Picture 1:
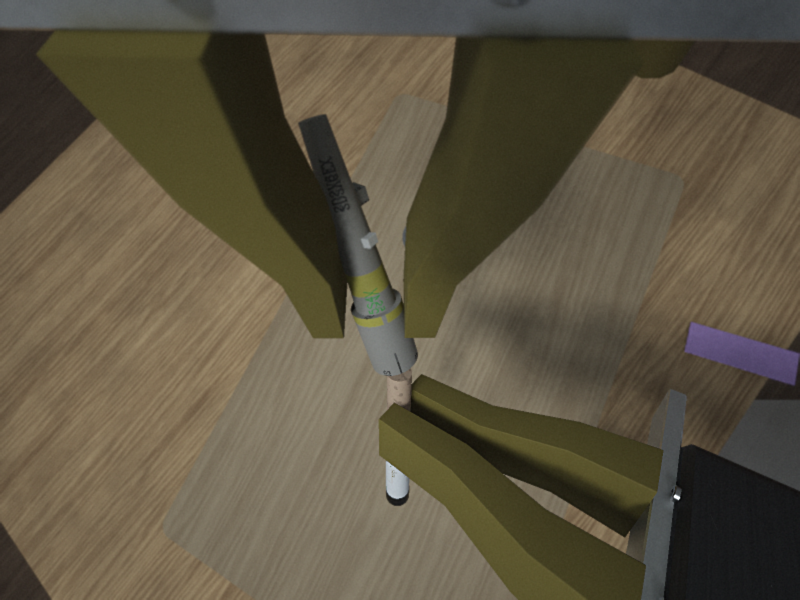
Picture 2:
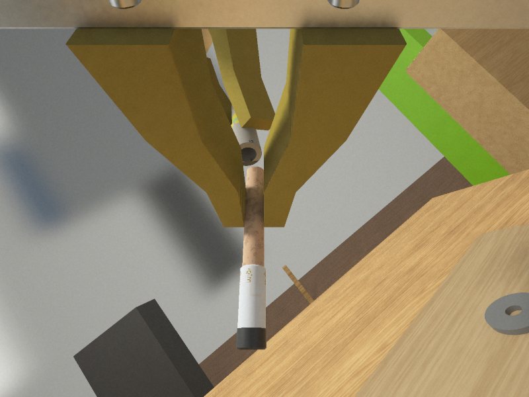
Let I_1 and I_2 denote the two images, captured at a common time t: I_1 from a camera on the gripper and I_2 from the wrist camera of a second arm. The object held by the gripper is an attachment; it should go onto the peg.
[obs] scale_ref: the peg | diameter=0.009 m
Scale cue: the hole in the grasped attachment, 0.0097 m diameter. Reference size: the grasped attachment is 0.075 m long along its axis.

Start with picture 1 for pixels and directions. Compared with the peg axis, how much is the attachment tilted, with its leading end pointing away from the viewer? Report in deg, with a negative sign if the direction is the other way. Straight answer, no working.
+1

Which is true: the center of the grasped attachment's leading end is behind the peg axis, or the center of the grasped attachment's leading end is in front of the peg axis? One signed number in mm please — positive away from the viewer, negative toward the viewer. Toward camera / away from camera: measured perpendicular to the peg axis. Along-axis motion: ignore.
-4

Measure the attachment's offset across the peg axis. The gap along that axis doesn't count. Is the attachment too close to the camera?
Yes.

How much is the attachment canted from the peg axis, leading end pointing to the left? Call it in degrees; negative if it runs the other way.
-15

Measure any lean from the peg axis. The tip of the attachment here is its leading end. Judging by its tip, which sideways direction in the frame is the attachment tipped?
Right
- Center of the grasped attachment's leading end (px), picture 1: [395, 358]
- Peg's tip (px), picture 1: [399, 372]
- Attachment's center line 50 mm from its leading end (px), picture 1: [347, 220]
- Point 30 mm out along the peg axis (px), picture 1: [400, 301]
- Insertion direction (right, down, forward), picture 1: [-0.01, 0.84, 0.55]
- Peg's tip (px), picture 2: [255, 171]
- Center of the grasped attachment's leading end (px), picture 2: [247, 154]
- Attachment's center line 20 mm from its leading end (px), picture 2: [243, 133]
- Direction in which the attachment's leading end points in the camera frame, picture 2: [0.16, 0.73, -0.66]
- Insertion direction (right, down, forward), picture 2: [0.00, 0.86, -0.51]
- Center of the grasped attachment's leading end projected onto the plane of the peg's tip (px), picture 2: [246, 170]
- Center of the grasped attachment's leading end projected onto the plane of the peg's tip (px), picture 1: [395, 380]

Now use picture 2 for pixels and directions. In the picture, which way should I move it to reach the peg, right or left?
right

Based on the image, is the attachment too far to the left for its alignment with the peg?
Yes
